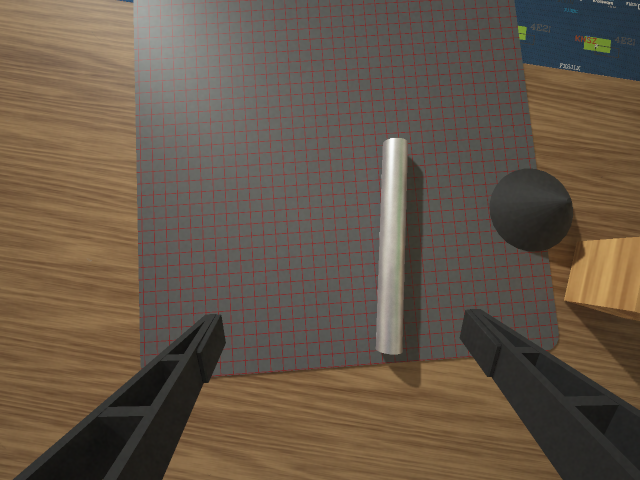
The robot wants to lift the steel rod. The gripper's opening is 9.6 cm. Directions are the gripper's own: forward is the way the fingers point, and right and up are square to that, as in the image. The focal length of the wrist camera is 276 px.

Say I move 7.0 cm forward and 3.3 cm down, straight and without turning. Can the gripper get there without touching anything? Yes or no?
Yes

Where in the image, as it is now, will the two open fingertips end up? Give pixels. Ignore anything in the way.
(262, 301) and (403, 298)
